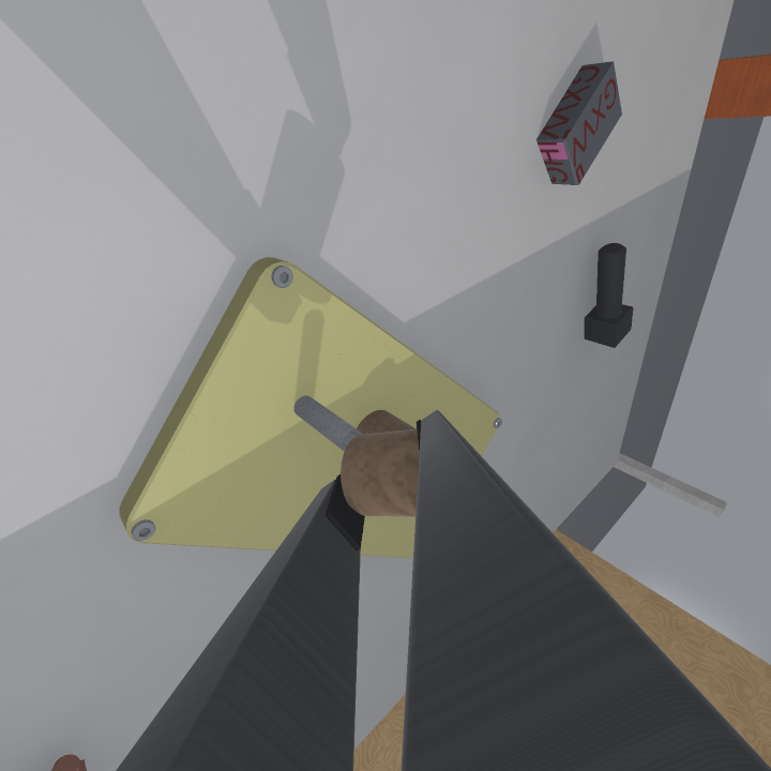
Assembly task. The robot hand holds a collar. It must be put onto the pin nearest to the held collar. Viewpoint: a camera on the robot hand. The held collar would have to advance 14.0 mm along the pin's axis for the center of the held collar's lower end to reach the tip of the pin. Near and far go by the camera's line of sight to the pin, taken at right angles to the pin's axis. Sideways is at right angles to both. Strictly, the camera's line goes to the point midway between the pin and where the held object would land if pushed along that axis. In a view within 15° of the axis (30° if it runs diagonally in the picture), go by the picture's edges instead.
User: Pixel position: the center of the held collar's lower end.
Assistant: (364, 474)
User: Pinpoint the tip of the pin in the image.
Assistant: (352, 441)
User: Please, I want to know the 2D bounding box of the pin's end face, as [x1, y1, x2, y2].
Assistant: [341, 429, 362, 452]
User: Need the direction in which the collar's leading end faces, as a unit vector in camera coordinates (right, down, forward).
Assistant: [-0.85, 0.13, 0.51]
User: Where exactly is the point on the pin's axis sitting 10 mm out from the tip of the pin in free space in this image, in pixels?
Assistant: (372, 455)
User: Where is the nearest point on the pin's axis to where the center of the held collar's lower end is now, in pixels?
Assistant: (380, 462)
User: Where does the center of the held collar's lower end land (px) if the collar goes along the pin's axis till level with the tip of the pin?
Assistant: (336, 452)
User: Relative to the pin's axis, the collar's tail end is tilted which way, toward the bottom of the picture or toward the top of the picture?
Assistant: Up
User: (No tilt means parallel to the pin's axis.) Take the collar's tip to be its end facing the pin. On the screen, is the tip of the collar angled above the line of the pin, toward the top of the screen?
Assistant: No
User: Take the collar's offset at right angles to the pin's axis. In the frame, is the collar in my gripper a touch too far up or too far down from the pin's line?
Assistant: down
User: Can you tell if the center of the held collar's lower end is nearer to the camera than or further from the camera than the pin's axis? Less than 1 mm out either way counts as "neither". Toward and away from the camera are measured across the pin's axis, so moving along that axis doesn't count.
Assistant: Nearer
